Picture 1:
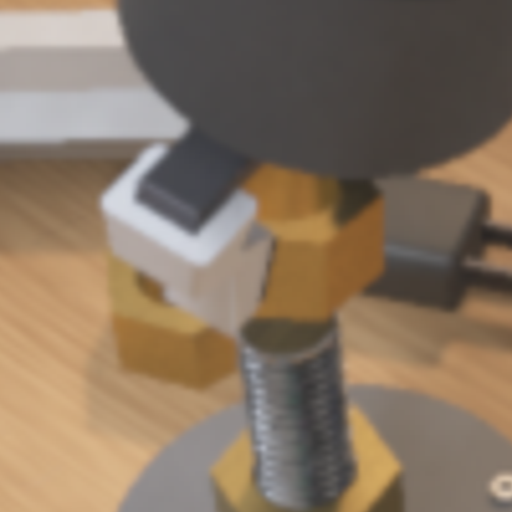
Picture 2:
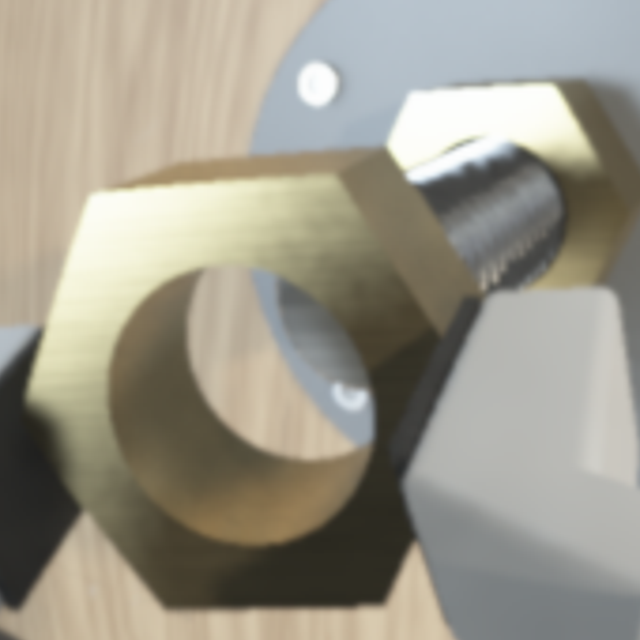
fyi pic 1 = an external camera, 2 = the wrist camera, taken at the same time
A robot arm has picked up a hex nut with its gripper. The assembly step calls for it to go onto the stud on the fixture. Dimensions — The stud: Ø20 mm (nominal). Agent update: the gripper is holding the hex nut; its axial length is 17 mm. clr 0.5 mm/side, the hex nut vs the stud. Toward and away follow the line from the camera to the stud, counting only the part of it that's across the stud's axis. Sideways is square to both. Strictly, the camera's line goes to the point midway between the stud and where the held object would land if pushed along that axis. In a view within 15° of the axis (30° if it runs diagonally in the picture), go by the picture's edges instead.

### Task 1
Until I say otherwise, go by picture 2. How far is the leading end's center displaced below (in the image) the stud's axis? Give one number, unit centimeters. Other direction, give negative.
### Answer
+0.02
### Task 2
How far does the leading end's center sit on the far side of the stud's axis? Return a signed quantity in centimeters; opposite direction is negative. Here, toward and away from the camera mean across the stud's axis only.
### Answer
-0.01
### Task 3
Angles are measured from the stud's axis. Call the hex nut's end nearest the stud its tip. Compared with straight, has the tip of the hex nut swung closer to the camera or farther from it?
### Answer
farther
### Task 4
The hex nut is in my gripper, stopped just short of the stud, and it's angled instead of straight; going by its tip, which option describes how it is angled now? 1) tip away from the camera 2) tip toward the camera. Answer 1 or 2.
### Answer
1
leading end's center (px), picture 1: (280, 267)
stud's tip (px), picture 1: (286, 320)
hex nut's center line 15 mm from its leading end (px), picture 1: (280, 198)
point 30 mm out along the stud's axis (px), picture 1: (271, 200)
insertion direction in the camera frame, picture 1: [0.04, 0.67, 0.74]
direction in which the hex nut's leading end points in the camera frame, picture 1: [-0.04, 0.78, 0.63]
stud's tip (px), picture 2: (360, 299)
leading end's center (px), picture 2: (299, 342)
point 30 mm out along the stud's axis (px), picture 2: (201, 409)
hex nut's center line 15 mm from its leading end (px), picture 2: (243, 400)
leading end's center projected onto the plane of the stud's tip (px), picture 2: (362, 300)
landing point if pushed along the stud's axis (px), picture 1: (287, 320)
